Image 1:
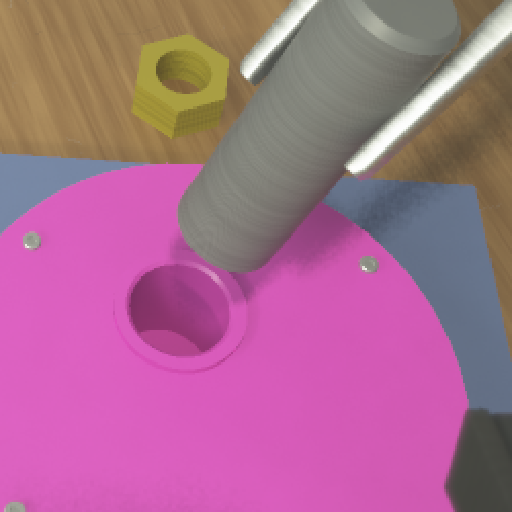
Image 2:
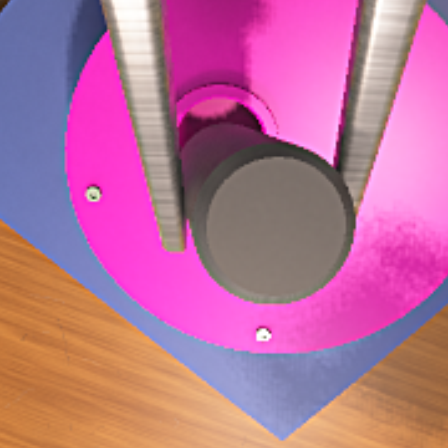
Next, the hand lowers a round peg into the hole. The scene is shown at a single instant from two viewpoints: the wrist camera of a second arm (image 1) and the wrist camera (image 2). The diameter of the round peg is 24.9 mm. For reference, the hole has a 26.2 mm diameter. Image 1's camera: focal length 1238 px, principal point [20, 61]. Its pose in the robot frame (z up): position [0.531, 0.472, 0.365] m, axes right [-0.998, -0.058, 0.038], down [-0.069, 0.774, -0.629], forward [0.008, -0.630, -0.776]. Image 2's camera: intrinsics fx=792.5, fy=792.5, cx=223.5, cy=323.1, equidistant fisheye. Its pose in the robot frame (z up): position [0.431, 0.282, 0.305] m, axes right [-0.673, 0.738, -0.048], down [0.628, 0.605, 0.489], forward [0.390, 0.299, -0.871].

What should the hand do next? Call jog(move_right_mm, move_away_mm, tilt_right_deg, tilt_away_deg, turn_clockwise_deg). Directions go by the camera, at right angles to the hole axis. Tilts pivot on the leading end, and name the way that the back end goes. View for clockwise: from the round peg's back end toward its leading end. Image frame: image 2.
jog(-2.8, 3.8, -6, 14, 0)
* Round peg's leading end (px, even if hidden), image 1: [223, 230]
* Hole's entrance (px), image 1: [180, 307]
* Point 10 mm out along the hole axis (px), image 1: [185, 288]
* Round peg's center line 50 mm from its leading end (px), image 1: [324, 101]
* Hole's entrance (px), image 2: [220, 141]
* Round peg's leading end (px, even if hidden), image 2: [225, 172]
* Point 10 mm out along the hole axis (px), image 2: [218, 151]
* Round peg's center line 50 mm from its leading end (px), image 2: [250, 198]
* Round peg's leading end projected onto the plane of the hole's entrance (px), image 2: [231, 131]
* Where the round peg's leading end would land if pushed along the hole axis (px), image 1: [198, 309]
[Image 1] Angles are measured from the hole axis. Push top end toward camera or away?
toward
